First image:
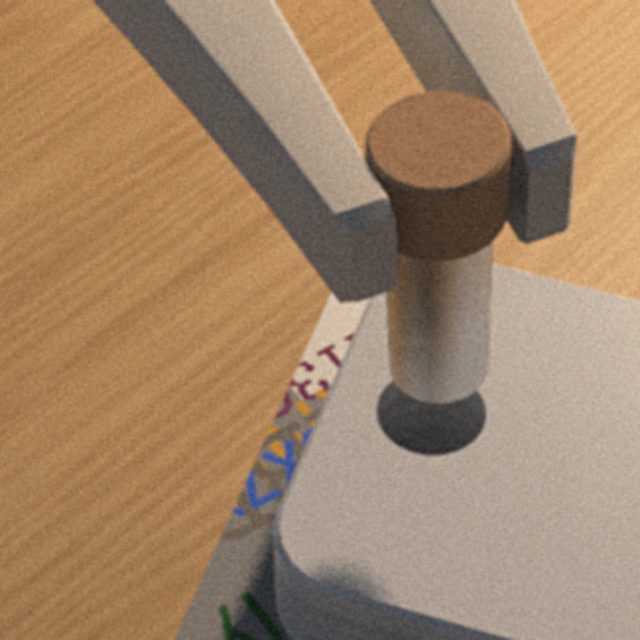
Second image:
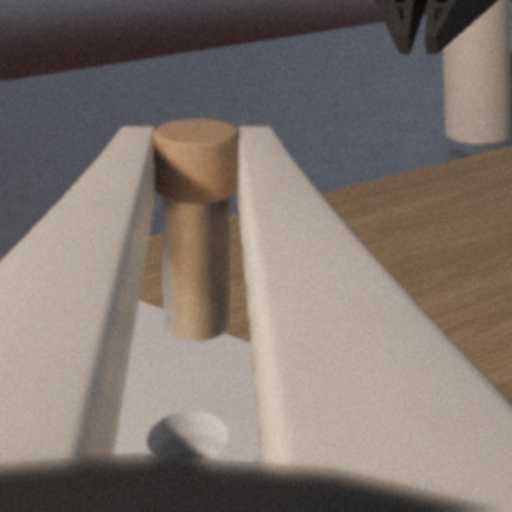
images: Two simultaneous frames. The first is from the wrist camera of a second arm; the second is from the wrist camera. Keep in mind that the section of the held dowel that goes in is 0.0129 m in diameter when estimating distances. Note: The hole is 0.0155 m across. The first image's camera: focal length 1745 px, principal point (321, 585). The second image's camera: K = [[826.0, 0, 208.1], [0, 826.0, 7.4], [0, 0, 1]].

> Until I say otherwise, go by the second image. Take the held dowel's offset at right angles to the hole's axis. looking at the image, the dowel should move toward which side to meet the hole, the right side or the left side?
the left side

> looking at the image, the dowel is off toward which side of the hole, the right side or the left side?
the right side

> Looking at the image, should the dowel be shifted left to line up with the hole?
Yes

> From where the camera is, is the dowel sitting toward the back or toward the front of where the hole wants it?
back

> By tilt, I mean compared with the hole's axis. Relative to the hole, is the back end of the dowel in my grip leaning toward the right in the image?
Yes
